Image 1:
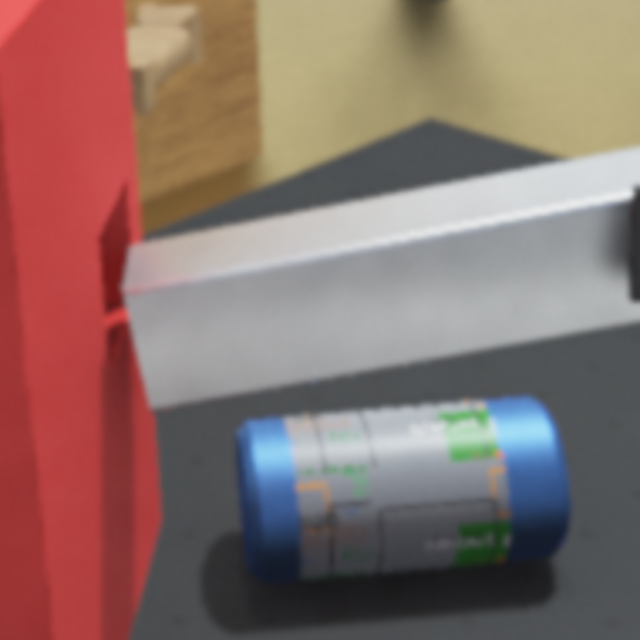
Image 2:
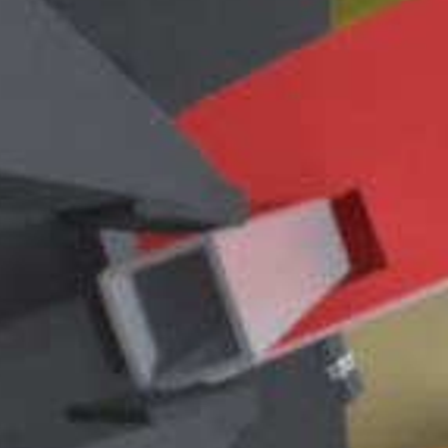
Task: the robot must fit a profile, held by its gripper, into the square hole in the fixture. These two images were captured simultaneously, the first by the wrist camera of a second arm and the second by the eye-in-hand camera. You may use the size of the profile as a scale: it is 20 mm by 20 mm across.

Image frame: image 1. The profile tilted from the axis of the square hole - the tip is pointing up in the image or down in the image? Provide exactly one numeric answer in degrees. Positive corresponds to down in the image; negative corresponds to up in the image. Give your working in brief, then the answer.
Tip at (141, 326)
50 mm back along its center line: (470, 265)
If it were straight, that would be at (479, 335)
The difference has a component of 70.5 px up in the image
At about 6.88 px/mm, that's 70.5 / 6.88 = 10.2 mm
Its tail end leans asin(10.2 / 50) = 12° that way, so its tip points down in the image
Final answer: +12

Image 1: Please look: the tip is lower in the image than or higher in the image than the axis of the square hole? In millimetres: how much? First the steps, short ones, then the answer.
Tip at (141, 326), square hole at (118, 272)
Gap along the axis ≈ 3.5 mm
Pushed straight in, it lands at (118, 326)
Its miss has a component of 53.6 px down in the image
Scale that way ≈ 6.68 px/mm
Offset = 53.6 / 6.68 = 8.0 mm
Final answer: 8.0 mm lower

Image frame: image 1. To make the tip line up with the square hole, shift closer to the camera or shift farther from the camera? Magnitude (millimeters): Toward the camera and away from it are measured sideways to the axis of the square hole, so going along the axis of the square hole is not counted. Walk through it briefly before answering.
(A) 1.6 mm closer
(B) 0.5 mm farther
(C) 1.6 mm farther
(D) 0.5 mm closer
Image 1: tip at (141, 326), square hole at (118, 272)
Image 2: tip at (301, 246), square hole at (336, 242)
Let g be the gap along the axis, d the offset away from image 1's camera, and s the offset downward in image 1
s ≈ 8.0 mm
In image 1 it looks 3.7 mm out along the axis: 0.98 g + 0.2 d = 3.7
In image 2 it looks 0.0 mm across the axis (down is positive): 0.98 d - 0.19 s = 0.0
Solving: g = 3.5 mm, d = 1.6 mm
Final answer: A

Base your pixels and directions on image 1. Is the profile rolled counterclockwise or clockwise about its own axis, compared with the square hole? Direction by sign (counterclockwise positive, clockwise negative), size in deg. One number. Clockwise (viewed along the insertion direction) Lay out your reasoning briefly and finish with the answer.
Across its tip, its midline runs from (126, 265) to (155, 386)
Matched to the square hole, that would run from (126, 267) to (155, 384)
So it's rolled about 5° clockwise
Final answer: -5

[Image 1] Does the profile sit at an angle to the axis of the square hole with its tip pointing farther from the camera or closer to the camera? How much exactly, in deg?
3° closer

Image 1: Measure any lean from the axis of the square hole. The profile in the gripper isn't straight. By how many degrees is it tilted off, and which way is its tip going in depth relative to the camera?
3°, tip toward the camera

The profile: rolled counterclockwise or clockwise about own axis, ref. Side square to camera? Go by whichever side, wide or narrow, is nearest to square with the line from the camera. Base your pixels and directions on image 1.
Counterclockwise

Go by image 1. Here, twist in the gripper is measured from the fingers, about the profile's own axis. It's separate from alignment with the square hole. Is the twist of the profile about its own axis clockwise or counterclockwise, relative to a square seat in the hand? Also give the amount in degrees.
14° counterclockwise

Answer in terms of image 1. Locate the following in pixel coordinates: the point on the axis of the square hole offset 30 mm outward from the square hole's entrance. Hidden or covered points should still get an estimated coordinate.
(317, 276)

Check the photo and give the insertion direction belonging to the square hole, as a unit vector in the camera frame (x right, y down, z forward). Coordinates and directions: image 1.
[-0.99, 0.00, 0.17]

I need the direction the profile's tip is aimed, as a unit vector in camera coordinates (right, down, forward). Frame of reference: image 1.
[-0.98, 0.19, 0.08]

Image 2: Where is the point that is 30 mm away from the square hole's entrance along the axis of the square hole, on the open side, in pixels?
(285, 247)

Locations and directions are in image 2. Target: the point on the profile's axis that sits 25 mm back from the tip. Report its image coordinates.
(277, 259)

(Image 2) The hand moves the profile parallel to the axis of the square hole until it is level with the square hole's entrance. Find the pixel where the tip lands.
(306, 245)

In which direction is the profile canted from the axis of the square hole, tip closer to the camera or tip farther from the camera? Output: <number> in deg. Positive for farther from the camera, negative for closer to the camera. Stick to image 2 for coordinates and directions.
+11

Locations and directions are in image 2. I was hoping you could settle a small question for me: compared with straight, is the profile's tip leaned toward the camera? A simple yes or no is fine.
No
